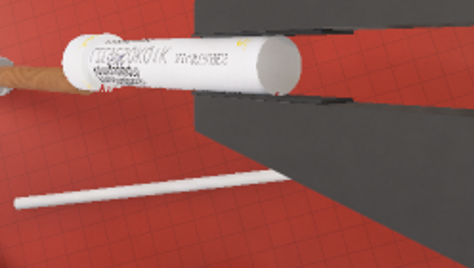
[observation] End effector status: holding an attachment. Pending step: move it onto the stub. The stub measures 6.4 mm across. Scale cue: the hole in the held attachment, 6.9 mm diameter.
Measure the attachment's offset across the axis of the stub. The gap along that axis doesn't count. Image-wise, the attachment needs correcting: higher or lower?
Lower
